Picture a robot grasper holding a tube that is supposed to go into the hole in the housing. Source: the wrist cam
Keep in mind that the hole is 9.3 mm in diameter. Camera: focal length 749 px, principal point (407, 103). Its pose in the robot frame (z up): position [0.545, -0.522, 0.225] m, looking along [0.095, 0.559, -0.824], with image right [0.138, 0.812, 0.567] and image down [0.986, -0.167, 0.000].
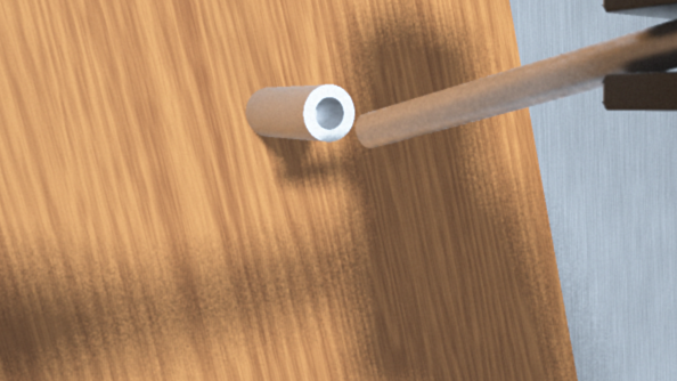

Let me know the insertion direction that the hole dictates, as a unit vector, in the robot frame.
[0.00, 0.00, -1.00]
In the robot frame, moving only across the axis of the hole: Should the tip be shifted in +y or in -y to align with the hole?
+y
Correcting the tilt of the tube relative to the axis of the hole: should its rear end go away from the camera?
no
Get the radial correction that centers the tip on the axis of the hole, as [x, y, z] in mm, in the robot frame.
[-2.8, 6.7, 0.0]
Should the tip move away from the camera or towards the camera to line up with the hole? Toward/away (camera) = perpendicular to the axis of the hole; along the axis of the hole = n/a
away
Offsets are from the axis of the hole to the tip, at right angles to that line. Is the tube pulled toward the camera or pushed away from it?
pulled
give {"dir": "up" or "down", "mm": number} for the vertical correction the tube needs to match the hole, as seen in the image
{"dir": "up", "mm": 4.2}
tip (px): (368, 131)
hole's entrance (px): (329, 113)
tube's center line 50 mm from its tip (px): (548, 80)
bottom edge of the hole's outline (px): (328, 129)
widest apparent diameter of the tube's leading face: 35 px
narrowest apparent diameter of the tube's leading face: 23 px
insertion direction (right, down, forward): [-0.57, 0.00, 0.82]
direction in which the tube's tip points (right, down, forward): [-0.75, 0.23, 0.62]
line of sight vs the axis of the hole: 29 degrees
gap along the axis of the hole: 30.4 mm
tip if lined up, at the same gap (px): (389, 114)
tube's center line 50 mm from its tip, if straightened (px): (509, 139)
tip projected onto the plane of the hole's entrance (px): (309, 127)
